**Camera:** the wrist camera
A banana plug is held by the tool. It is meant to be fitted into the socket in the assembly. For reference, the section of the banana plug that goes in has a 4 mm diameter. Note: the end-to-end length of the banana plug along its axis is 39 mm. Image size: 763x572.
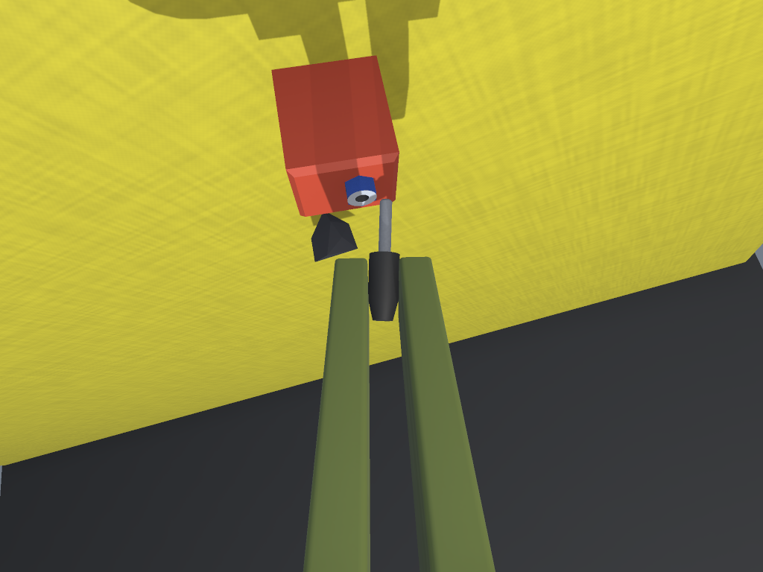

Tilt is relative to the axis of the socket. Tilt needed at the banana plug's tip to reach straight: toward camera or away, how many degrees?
Away, 11°
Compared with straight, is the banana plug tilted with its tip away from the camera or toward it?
It's tilted with its tip toward the camera.
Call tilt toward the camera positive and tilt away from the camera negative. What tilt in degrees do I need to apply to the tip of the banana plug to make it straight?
-11°
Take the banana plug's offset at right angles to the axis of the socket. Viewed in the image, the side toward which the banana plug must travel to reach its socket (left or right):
Left
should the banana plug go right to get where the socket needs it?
no
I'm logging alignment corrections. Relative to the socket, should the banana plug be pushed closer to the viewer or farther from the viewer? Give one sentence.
It should be pushed farther from the viewer.
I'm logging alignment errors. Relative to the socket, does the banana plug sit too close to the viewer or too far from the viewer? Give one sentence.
It sits too close to the viewer.
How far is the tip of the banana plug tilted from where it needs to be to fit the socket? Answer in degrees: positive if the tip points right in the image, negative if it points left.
+13°
